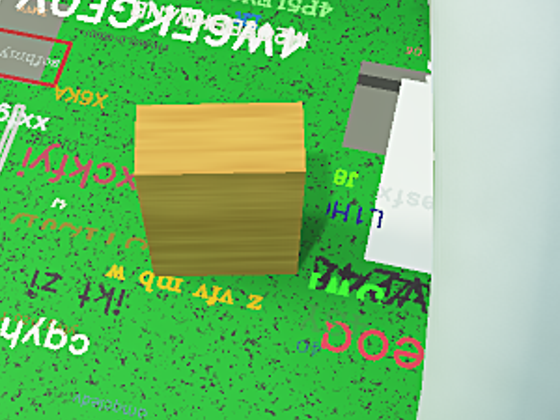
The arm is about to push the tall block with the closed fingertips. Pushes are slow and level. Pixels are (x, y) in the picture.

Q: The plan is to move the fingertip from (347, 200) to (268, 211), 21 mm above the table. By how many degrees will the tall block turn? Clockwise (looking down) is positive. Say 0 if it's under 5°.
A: 0
